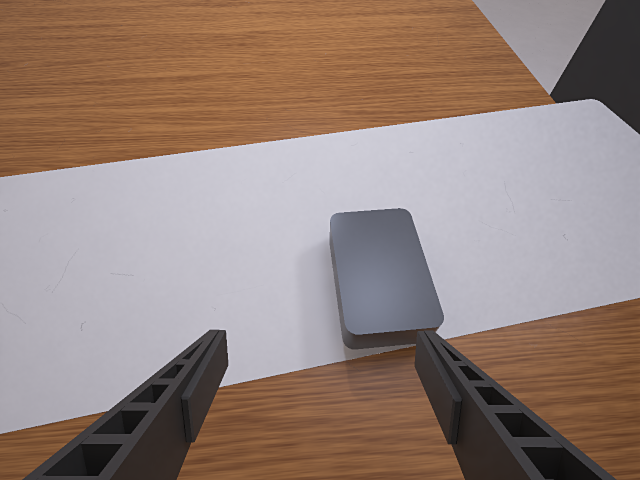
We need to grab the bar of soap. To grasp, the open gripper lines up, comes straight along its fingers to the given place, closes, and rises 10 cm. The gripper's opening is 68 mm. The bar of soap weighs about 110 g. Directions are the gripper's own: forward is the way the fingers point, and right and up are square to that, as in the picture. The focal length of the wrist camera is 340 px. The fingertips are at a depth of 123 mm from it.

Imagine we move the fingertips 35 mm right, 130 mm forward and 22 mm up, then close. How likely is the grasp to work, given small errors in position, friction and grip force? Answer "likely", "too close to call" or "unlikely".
likely

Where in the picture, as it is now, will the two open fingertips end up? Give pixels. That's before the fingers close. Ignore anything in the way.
[322, 219] and [417, 219]

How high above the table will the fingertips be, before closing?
25 mm
